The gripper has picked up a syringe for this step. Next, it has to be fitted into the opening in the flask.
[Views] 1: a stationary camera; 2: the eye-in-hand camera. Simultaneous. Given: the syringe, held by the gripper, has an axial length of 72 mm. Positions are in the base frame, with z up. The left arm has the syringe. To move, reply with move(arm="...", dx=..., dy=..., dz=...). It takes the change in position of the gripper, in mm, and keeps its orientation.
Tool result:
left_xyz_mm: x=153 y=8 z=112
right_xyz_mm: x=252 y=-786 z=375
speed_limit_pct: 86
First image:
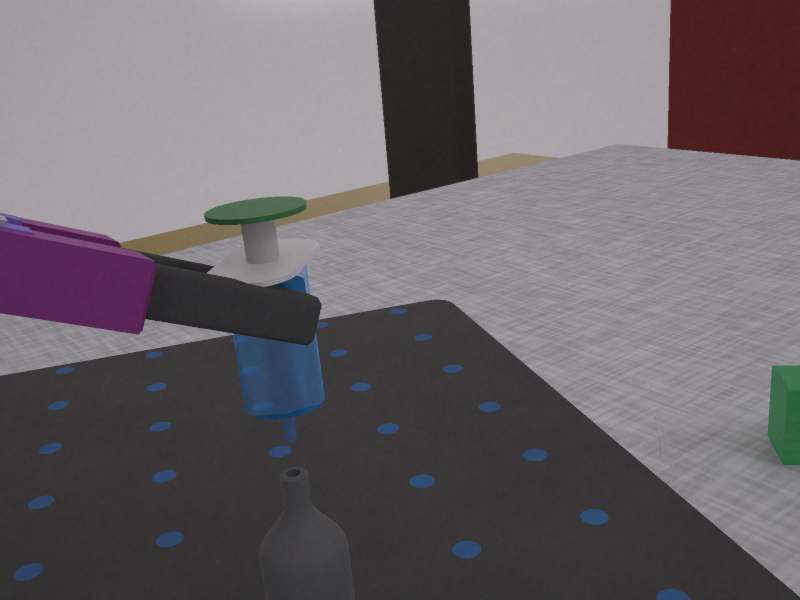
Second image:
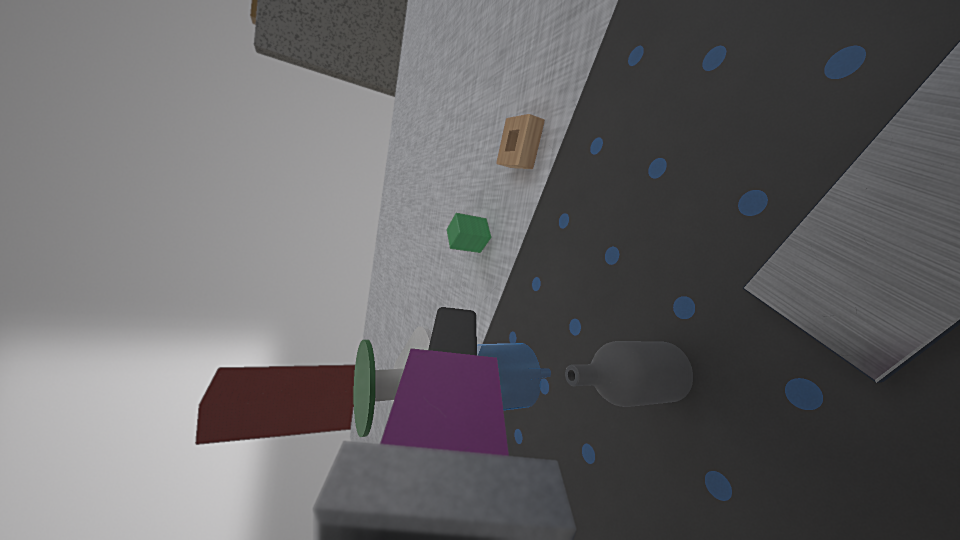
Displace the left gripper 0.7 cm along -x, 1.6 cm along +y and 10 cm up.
move(arm="left", dx=-7, dy=16, dz=100)

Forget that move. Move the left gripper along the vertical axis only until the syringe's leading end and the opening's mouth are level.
move(arm="left", dx=0, dy=0, dz=-12)
